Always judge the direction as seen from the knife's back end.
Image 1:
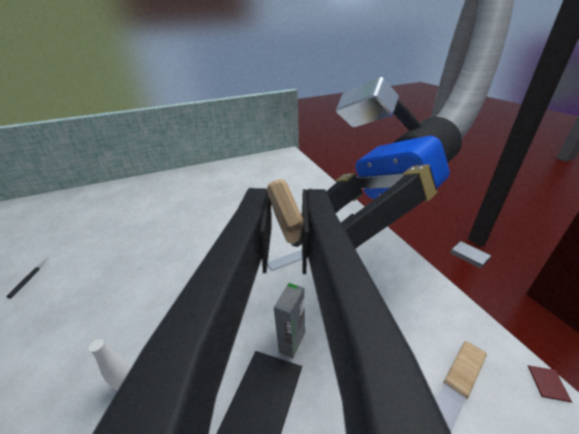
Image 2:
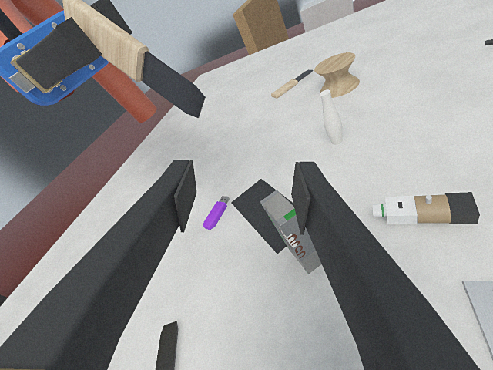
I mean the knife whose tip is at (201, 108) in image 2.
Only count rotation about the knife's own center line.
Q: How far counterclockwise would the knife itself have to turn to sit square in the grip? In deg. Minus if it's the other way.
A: -24

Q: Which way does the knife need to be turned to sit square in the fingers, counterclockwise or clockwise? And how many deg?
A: Clockwise, 24°
